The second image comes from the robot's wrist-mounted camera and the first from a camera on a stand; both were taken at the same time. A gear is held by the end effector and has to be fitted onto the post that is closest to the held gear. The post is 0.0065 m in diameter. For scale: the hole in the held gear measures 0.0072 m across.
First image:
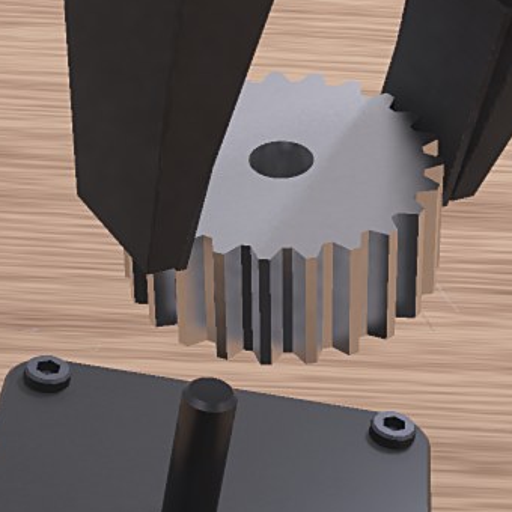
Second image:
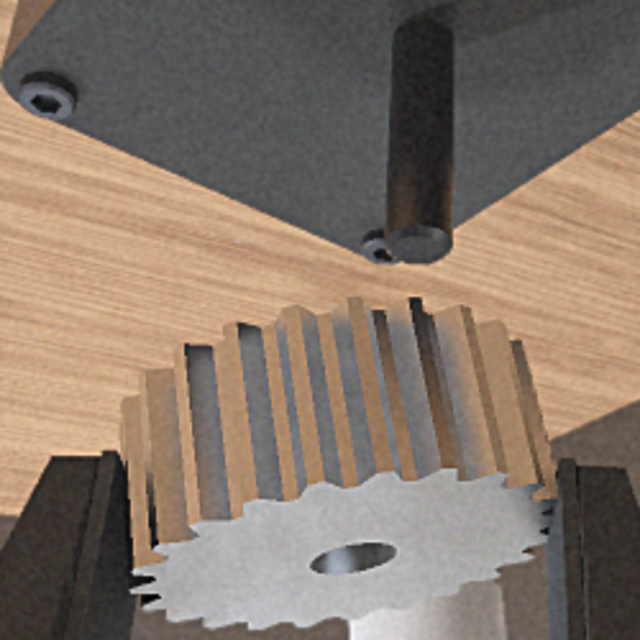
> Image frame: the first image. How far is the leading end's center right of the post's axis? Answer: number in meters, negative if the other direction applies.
0.0053
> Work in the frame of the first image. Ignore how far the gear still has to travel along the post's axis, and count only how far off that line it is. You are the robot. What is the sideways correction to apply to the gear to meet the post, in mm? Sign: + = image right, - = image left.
-5.3 mm
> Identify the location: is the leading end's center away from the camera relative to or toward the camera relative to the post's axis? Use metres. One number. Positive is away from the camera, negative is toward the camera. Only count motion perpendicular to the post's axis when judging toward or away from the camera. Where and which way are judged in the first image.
0.0053
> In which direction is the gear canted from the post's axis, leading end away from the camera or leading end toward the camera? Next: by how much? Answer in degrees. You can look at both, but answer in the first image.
Away, 6.9 degrees
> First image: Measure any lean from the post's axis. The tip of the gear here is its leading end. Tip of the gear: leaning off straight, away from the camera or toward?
Away
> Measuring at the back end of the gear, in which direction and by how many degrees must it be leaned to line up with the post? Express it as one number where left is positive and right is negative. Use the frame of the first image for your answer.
-9.2°
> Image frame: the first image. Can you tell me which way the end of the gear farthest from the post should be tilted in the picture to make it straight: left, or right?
Right
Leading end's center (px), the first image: (282,262)
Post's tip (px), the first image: (211,390)
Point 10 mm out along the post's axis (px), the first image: (224,317)
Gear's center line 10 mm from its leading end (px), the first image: (281,191)
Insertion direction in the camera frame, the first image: [-0.18, 0.86, 0.47]
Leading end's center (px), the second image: (328,401)
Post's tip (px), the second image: (418,251)
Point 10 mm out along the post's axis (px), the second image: (415,346)
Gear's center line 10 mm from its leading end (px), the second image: (346,509)
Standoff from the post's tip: 0.0153 m
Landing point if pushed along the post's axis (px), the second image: (338,252)
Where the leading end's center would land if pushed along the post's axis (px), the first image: (260,372)
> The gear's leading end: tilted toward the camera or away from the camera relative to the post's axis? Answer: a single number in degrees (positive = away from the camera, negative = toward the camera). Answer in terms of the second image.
-0.3
